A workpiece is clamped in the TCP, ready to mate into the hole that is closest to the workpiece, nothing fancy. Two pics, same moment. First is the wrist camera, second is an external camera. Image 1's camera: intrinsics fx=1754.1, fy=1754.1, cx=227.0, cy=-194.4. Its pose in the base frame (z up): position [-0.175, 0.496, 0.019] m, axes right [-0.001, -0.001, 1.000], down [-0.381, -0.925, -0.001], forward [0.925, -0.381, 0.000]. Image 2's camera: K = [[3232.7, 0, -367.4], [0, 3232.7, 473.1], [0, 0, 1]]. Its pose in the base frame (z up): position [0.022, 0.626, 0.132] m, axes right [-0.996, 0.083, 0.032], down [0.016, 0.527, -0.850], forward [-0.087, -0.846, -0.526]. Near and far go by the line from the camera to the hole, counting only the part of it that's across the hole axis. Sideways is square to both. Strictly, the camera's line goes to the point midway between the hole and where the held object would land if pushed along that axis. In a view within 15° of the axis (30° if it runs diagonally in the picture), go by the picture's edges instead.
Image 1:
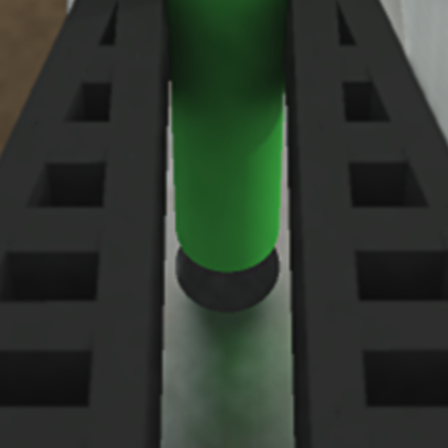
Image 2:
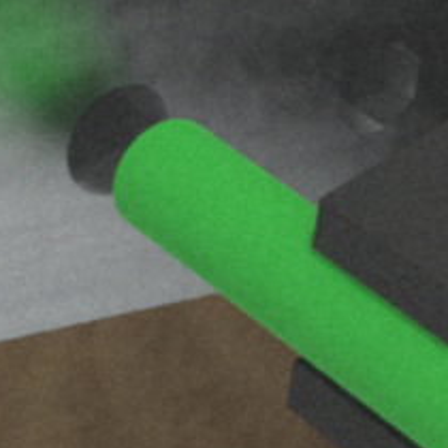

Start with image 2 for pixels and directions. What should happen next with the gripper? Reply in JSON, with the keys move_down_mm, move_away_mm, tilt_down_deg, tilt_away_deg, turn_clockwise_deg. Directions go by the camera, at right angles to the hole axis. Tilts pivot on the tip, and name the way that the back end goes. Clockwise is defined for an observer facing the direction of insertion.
{"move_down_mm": 0.0, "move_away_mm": 0.1, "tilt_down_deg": 0, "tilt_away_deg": 0, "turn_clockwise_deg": 0}
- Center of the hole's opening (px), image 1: [227, 265]
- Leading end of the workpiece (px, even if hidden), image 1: [227, 233]
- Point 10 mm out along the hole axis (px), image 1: [227, 204]
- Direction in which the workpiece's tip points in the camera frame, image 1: [0.00, 0.72, 0.69]
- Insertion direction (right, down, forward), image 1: [0.00, 0.72, 0.69]
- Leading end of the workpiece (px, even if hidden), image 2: [153, 166]
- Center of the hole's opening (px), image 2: [118, 140]
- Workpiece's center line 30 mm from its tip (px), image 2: [387, 337]
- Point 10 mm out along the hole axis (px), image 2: [188, 192]
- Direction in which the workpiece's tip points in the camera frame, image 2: [-0.44, -0.48, 0.75]
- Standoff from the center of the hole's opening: 5 mm
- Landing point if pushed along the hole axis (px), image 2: [117, 140]
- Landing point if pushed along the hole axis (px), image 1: [227, 264]
